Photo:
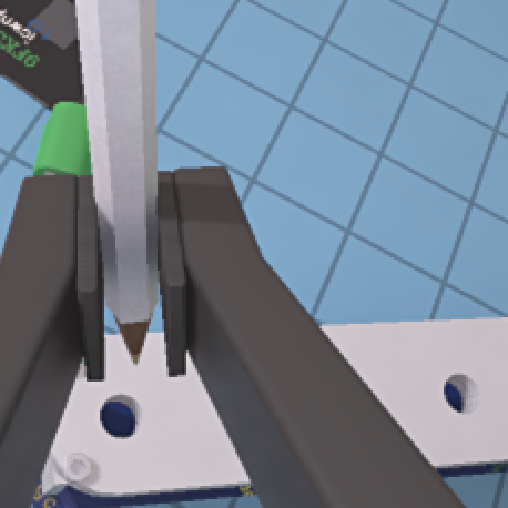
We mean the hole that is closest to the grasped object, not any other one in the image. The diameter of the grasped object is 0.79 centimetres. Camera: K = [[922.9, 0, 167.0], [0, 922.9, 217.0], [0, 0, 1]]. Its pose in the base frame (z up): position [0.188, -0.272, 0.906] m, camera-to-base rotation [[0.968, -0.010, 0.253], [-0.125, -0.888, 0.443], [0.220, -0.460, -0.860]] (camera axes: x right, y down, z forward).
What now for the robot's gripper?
Swing the grasped object's back end 13 deg right and 15 deg down in the image, pivoting on its leading end. Move the grasped object 6.1 mm right. Then guide it straight in.

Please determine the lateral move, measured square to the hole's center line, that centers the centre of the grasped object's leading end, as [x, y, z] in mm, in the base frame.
[6.0, -0.9, -0.1]

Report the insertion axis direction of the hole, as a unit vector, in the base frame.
[0.00, 0.10, -1.00]

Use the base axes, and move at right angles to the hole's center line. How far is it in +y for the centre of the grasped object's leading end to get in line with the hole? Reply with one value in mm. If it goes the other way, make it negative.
-0.9
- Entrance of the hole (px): [121, 416]
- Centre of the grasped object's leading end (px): [135, 363]
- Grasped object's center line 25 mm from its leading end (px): [130, 275]
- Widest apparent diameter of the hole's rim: 45 px
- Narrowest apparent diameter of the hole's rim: 43 px
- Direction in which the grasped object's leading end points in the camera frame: [0.00, 0.61, 0.79]
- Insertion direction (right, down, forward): [-0.23, 0.37, 0.90]
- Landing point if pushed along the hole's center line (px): [92, 413]
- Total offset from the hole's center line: 6.1 mm
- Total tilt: 20 deg
